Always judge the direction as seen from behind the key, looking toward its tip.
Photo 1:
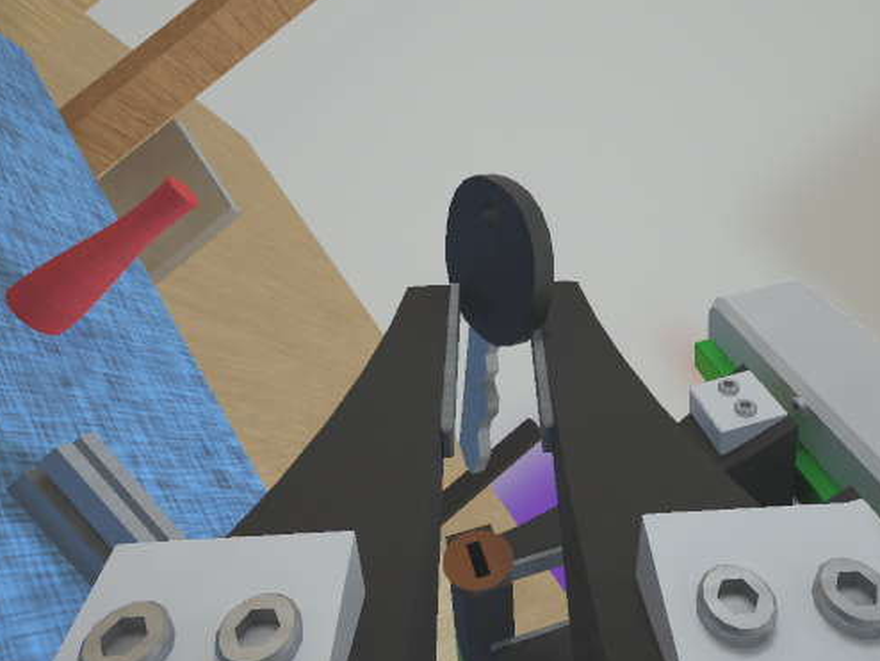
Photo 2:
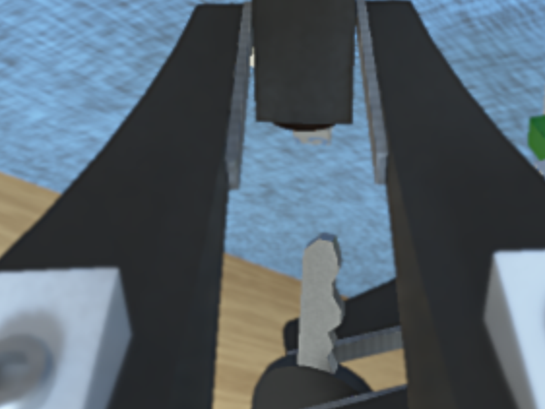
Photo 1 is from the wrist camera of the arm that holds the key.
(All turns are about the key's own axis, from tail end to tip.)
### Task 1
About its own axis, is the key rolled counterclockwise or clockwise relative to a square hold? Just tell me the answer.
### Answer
counterclockwise
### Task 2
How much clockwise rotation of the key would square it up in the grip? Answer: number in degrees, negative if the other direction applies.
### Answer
31
